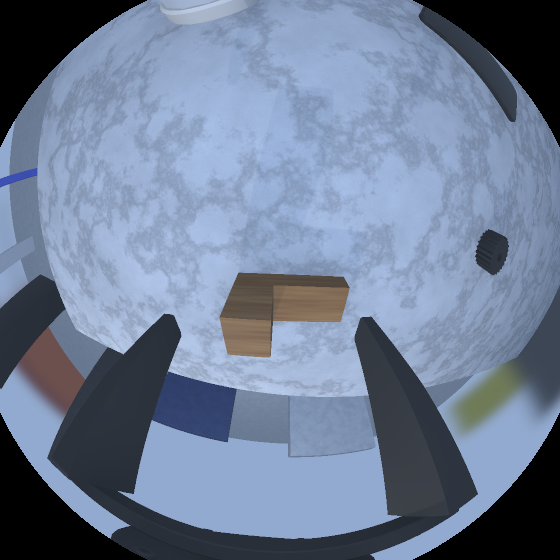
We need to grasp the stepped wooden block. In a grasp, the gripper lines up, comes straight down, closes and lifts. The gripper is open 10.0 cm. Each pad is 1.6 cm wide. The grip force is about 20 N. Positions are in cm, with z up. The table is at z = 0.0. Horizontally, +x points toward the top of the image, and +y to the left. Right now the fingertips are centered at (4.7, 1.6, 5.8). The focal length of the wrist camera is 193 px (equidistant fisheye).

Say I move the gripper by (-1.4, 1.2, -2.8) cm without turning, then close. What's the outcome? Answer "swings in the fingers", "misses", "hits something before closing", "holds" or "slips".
holds

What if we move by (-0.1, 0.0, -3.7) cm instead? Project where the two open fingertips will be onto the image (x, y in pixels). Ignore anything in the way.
(199, 291) and (341, 292)

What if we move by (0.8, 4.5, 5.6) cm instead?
(69, 372) and (265, 436)

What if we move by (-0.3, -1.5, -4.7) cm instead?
(223, 286) and (356, 286)

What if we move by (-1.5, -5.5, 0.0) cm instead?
(274, 349) and (421, 337)

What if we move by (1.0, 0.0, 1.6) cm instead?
(159, 329) and (373, 334)

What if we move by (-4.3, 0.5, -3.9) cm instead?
(206, 331) and (325, 334)

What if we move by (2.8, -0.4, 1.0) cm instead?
(158, 293) and (387, 294)

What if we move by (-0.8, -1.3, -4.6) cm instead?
(221, 293) and (352, 293)
